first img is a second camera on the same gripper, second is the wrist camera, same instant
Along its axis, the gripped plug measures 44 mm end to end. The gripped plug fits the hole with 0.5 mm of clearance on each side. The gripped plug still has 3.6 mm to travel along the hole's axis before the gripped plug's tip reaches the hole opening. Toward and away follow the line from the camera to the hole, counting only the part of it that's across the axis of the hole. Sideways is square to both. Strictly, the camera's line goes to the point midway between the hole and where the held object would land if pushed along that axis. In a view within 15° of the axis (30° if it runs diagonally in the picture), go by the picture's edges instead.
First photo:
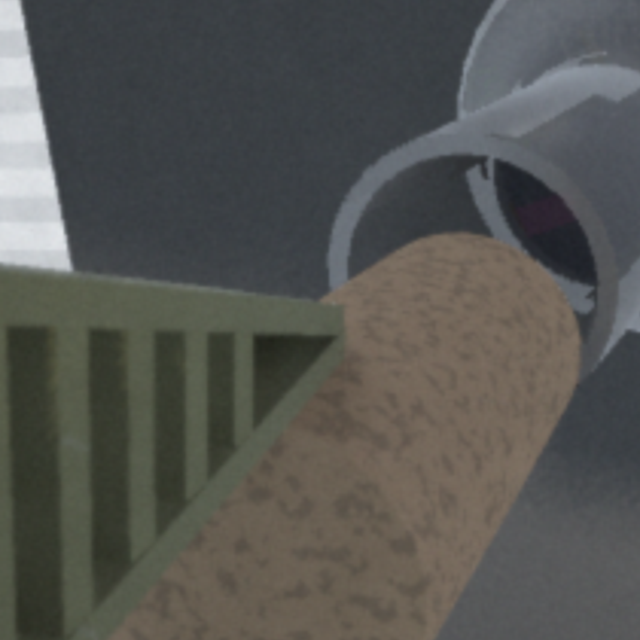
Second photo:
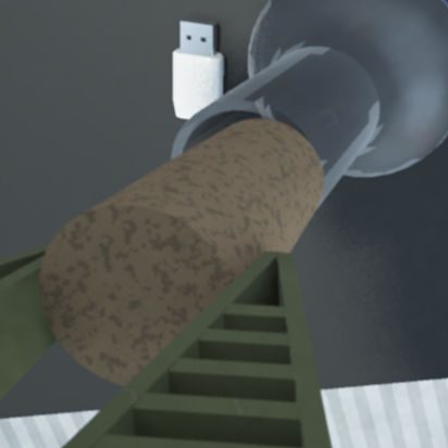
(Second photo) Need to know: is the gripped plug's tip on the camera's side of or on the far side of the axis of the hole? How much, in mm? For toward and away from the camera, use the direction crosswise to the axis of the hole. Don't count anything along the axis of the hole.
Camera's side, 4.3 mm

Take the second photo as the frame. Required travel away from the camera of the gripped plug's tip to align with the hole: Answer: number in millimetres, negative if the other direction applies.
+4.3

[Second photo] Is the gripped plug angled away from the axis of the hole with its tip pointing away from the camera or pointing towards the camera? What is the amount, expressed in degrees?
Away, 3°

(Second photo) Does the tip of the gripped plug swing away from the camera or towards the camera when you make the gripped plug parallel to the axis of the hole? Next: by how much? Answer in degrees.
Towards, 3°
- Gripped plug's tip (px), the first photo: (466, 344)
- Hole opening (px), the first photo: (471, 280)
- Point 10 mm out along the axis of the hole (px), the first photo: (430, 313)
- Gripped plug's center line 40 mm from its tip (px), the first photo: (265, 559)
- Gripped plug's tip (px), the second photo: (264, 177)
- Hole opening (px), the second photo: (245, 174)
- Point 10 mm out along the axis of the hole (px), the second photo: (222, 196)
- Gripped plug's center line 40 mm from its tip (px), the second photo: (153, 285)
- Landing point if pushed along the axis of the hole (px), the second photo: (271, 169)
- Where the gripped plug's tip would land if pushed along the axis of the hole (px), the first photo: (480, 332)

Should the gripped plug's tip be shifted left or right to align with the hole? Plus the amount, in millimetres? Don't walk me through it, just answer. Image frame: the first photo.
Left, 0.6 mm
